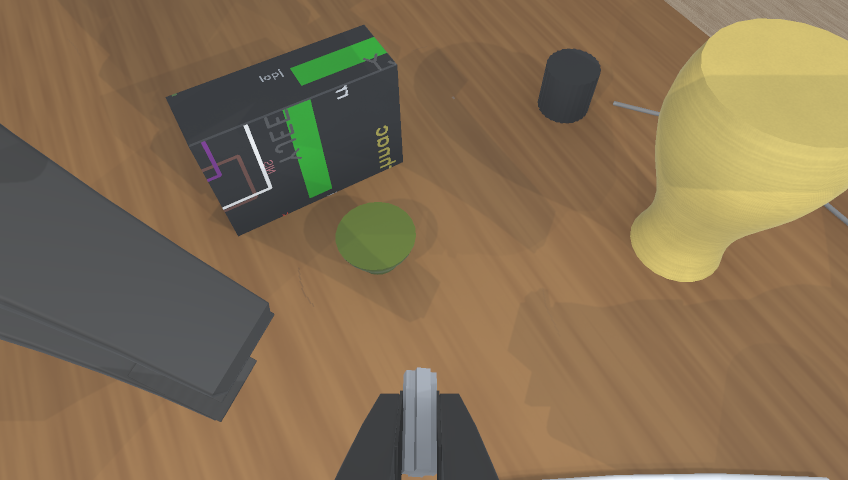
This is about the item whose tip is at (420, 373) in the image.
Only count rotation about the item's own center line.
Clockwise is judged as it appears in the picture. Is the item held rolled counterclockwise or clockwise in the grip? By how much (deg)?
Clockwise, 15.2°
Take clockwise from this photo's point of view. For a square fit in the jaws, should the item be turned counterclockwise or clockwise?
Counterclockwise
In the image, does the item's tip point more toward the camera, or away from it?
Away
